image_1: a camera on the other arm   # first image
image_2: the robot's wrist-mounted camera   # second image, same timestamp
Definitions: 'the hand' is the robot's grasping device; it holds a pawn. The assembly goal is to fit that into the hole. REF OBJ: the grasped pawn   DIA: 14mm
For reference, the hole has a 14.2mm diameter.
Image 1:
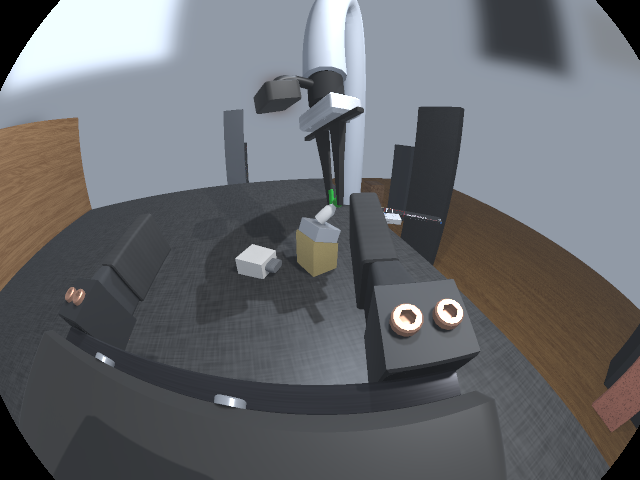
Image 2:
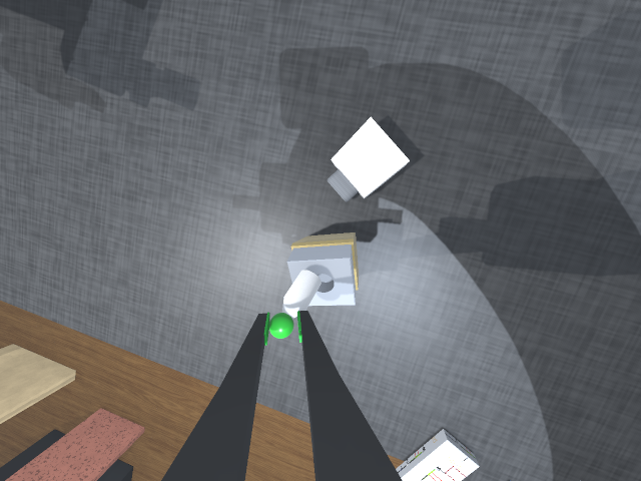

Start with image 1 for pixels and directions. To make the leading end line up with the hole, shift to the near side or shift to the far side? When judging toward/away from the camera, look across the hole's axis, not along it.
Far side
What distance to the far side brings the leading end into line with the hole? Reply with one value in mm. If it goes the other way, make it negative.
9.2
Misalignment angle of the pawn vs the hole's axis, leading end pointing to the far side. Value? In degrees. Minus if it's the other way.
7
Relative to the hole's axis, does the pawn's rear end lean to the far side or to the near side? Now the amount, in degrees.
Near side, 7 deg
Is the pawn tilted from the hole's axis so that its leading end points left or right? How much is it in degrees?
Left, 28 deg
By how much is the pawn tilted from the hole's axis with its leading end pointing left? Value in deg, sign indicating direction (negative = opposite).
28
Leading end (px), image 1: (319, 220)
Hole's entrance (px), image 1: (320, 223)
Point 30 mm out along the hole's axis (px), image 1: (327, 200)
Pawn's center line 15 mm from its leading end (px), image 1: (327, 212)
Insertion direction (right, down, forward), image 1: [-0.30, 0.91, 0.27]
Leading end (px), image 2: (311, 277)
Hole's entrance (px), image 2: (322, 283)
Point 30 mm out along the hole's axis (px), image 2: (315, 319)
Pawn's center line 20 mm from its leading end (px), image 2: (293, 305)
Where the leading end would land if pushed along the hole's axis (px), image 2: (312, 272)
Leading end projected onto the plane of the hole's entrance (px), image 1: (317, 224)
